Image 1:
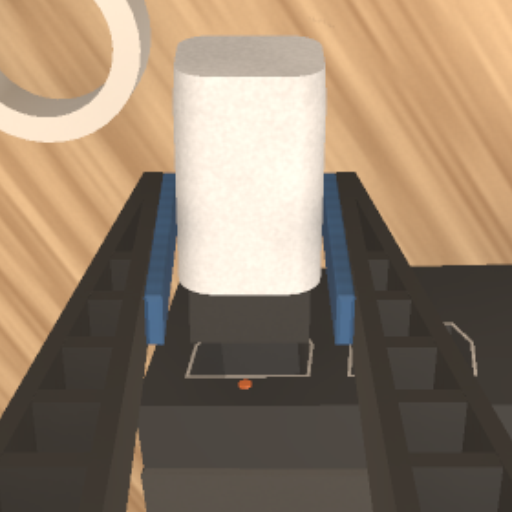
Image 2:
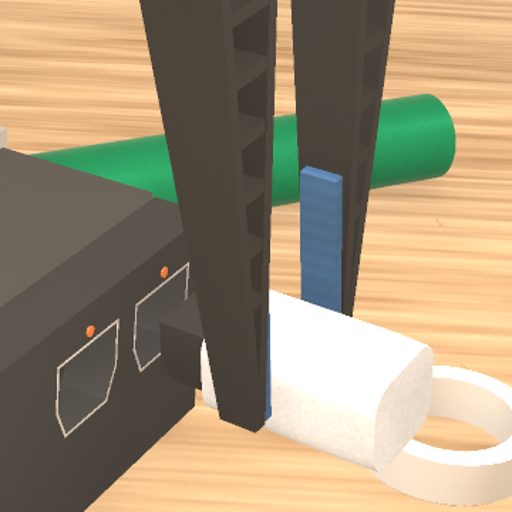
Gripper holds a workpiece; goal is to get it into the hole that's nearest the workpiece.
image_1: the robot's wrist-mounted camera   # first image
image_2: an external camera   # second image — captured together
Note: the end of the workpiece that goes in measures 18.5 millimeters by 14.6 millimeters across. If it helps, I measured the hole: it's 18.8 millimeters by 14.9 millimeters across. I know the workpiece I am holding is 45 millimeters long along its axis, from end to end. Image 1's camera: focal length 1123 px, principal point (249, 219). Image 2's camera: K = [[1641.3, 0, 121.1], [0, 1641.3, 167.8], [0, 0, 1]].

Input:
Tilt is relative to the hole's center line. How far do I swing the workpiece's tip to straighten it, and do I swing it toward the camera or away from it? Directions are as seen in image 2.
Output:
5°, toward the camera

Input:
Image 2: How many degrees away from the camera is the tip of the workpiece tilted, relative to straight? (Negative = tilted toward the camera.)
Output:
5°

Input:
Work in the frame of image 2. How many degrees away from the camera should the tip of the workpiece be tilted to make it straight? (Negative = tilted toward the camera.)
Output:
-5°

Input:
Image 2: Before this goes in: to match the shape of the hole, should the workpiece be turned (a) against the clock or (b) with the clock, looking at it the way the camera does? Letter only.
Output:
b

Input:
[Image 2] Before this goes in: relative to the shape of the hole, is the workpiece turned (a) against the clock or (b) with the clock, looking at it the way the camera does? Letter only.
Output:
a
